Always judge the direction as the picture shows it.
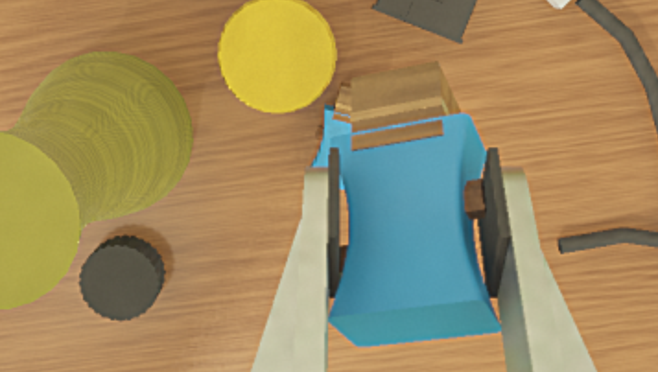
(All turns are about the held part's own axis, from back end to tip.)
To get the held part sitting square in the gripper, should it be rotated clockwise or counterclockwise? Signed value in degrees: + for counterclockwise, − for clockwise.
-20
